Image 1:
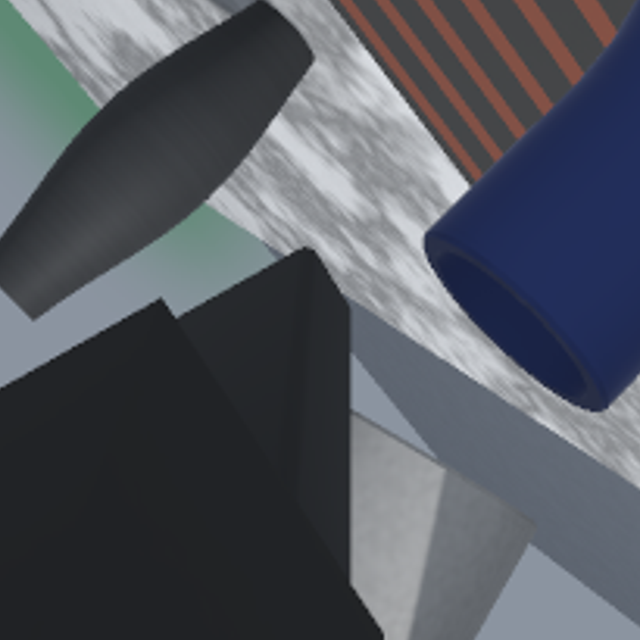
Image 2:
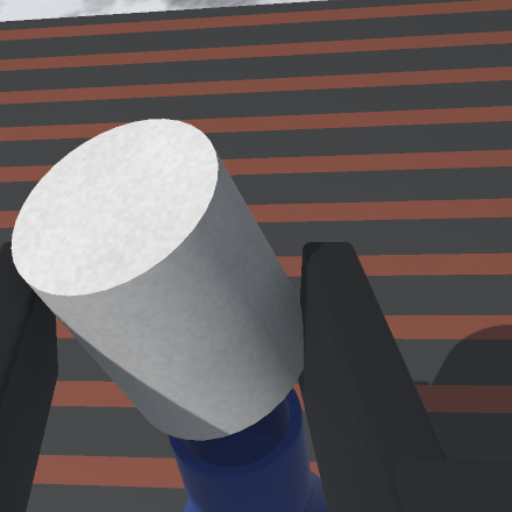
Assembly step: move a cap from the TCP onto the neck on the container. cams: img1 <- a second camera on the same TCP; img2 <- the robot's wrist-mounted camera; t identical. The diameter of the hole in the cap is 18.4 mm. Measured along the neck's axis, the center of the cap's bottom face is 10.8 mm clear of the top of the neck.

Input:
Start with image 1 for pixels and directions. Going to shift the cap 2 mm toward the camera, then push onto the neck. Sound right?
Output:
No. Tilt the cap's rear end 14.1° left and 4.7° toward the camera, pivoting on its leading end. Then make that move, and guide it straight on.
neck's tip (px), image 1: (510, 325)
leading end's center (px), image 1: (390, 437)
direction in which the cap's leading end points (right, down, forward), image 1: [0.51, -0.86, 0.11]
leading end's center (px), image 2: (219, 352)
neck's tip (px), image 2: (233, 416)
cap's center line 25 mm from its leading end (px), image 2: (123, 217)
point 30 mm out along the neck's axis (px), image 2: (196, 252)
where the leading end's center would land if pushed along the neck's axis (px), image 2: (231, 404)
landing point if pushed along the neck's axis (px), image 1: (501, 324)
